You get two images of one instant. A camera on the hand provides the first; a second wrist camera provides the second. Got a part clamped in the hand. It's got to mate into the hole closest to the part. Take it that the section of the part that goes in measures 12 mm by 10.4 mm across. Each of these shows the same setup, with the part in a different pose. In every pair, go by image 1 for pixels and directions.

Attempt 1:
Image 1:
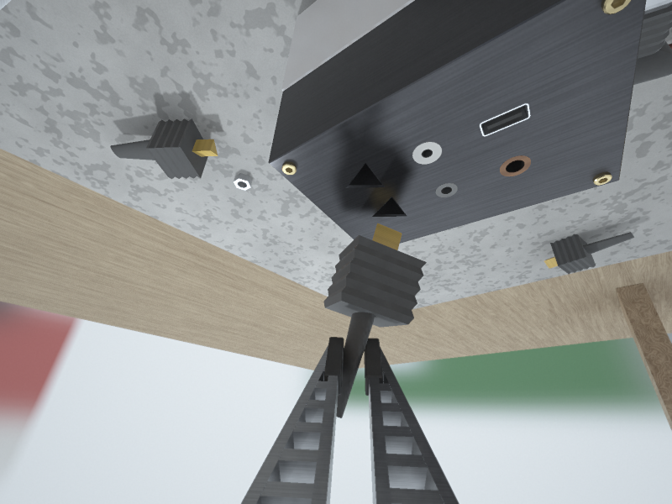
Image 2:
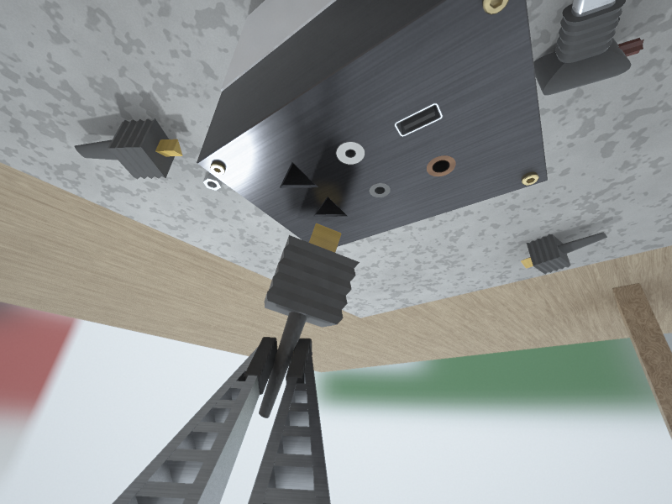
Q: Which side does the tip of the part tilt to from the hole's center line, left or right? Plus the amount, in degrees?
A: Right, 16 deg

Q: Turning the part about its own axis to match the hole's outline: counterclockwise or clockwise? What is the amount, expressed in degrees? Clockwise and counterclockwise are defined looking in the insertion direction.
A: Clockwise, 39 deg

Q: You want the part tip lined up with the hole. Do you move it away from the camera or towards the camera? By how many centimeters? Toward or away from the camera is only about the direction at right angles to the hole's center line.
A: Towards, 0.62 cm

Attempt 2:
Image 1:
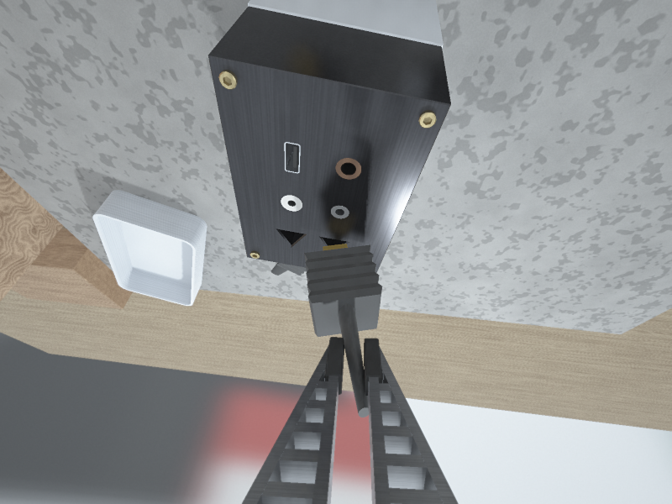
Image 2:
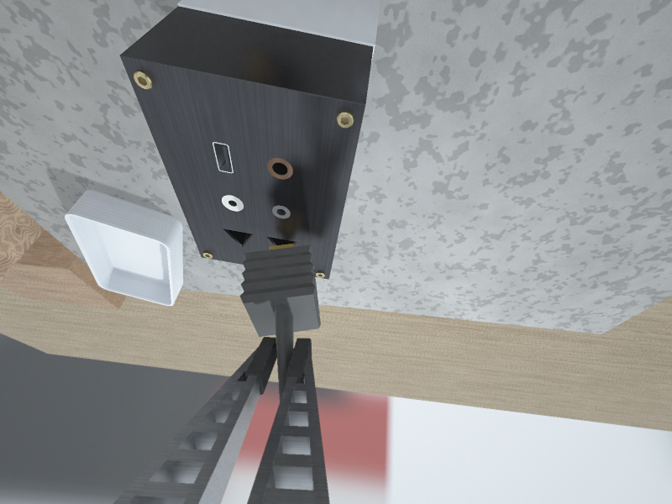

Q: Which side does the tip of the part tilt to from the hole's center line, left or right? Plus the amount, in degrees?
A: Left, 14 deg

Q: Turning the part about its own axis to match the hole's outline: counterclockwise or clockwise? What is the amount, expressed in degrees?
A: Clockwise, 9 deg

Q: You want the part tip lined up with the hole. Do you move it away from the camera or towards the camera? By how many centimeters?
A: Away, 0.17 cm
